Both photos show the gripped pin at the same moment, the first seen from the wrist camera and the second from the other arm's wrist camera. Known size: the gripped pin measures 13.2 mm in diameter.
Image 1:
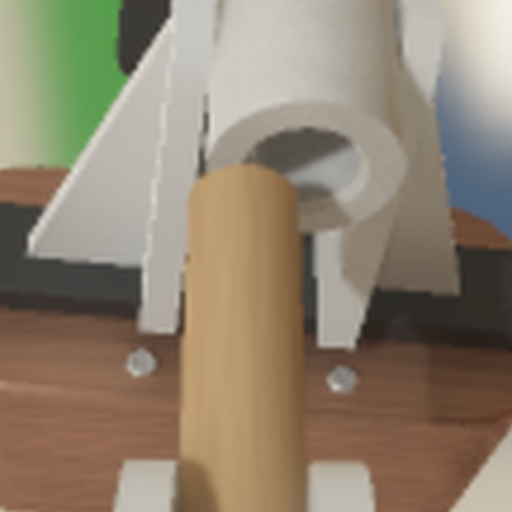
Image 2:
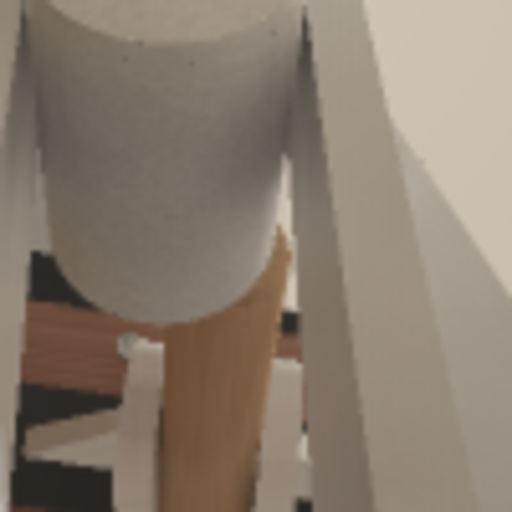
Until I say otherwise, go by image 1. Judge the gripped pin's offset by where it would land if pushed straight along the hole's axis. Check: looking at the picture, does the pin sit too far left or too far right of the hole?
Too far left
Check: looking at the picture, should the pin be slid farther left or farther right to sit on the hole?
Farther right
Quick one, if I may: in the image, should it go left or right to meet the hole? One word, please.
right
